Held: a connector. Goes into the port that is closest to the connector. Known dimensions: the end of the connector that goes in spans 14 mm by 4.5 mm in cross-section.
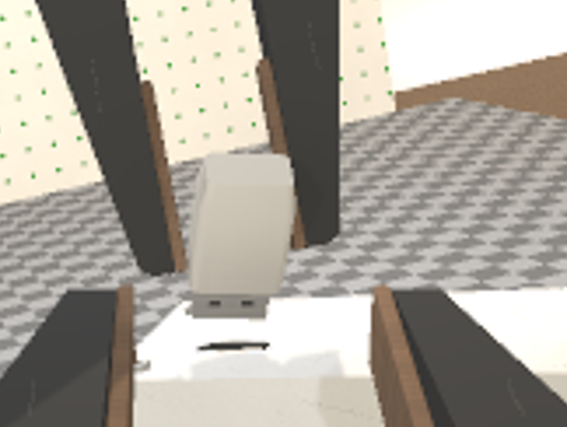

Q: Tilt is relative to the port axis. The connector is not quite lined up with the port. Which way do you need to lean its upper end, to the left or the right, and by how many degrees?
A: To the left, 13°
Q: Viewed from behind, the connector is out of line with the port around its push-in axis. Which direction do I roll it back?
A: Clockwise
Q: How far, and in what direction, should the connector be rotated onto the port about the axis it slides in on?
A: 23 degrees clockwise
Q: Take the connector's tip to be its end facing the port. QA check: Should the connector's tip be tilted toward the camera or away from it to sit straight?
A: The tip should be tilted 28° toward the camera.
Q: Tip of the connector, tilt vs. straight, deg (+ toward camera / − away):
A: -28°
